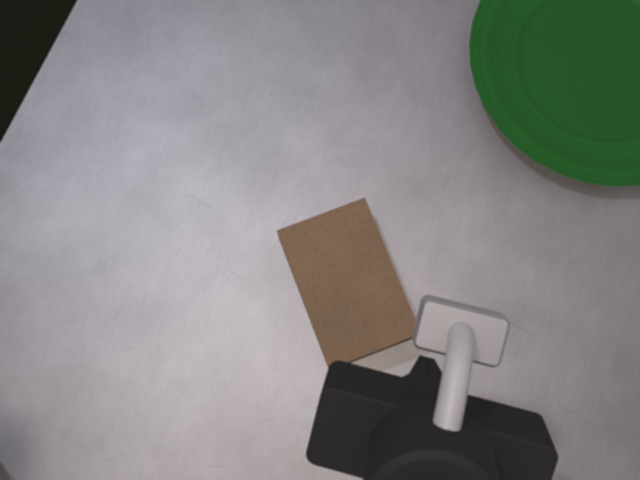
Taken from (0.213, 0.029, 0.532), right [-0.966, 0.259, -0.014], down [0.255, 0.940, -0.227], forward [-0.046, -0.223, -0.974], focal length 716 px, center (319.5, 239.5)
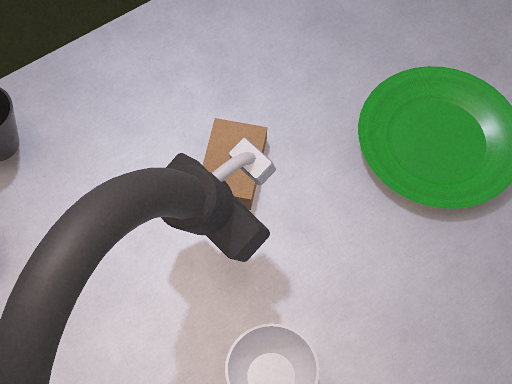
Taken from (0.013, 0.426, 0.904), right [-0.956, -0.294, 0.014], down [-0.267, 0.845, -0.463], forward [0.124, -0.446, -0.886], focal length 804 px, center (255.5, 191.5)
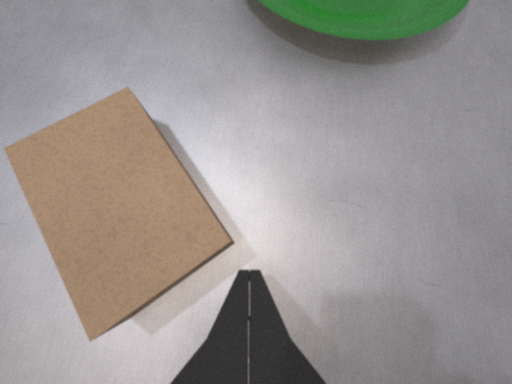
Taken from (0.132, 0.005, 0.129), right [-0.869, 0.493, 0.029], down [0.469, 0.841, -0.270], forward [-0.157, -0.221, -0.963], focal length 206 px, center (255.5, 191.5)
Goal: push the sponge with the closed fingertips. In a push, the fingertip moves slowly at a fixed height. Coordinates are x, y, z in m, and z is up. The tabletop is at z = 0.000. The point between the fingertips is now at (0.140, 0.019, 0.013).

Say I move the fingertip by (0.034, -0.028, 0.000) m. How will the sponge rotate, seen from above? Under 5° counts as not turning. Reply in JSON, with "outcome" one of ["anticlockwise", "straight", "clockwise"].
{"outcome": "clockwise"}

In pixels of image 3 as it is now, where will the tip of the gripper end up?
(167, 266)

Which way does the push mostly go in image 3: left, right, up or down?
left

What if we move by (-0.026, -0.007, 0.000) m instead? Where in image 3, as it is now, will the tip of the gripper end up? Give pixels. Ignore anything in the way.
(283, 243)

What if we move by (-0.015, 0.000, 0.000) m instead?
(273, 266)

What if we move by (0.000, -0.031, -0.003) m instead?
(223, 229)

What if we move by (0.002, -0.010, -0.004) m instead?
(237, 264)
